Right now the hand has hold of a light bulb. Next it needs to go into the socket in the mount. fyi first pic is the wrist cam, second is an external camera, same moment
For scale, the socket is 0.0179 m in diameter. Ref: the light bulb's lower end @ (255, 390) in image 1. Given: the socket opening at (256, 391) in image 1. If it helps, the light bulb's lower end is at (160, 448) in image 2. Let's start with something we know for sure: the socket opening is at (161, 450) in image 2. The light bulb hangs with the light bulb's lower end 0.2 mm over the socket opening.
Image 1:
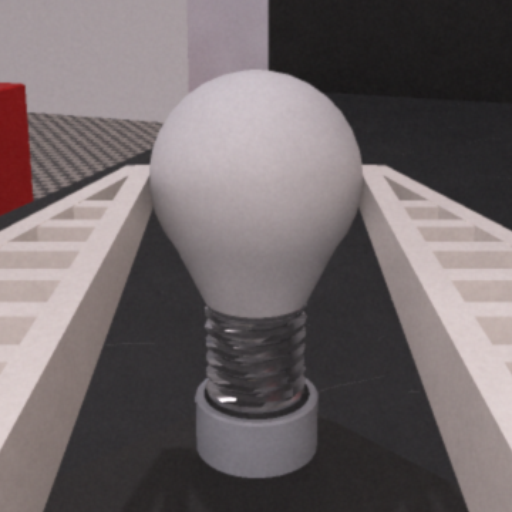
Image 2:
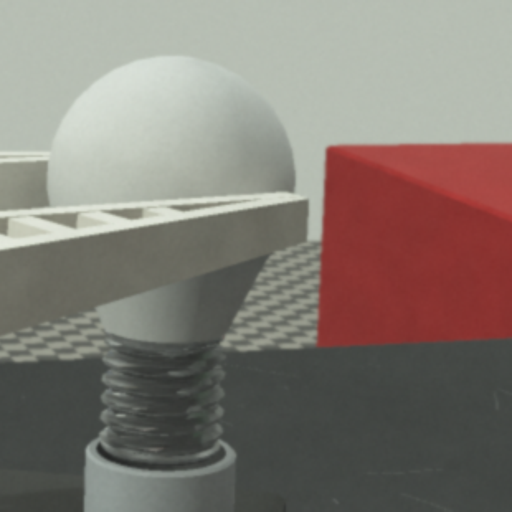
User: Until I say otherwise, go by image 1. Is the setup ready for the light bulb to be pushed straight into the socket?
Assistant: Yes. It's lined up and straight, so slide it straight in.
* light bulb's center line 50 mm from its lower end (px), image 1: (256, 96)
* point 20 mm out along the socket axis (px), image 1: (256, 280)
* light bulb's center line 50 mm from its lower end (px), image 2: (175, 85)
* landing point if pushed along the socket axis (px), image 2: (160, 449)
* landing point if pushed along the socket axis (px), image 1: (255, 391)
